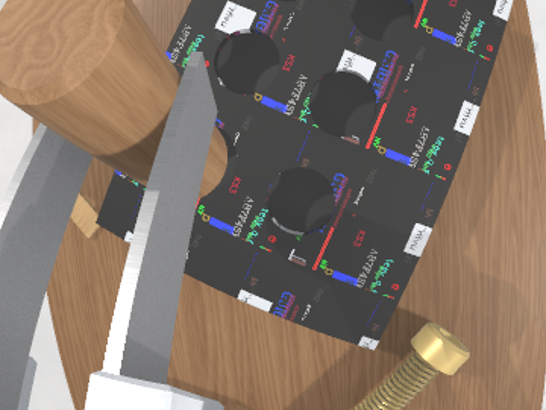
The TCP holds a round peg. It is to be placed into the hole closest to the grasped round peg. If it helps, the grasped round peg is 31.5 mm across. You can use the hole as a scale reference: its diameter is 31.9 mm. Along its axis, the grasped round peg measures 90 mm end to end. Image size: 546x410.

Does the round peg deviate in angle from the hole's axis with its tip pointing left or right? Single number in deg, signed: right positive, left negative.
1

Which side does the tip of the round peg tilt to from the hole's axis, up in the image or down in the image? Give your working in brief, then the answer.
Tip at (186, 159)
50 mm back along its center line: (129, 106)
If it were straight, that would be at (127, 164)
The difference has a component of 58.2 px up in the image
At about 3.97 px/mm, that's 58.2 / 3.97 = 14.7 mm
Its rear end leans asin(14.7 / 50) = 17° that way, so its tip points down in the image
Answer: down
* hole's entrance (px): (204, 157)
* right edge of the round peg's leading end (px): (223, 160)
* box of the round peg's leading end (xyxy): [152, 123, 223, 196]
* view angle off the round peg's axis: 24°
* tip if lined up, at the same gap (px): (170, 160)
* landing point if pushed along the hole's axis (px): (217, 156)
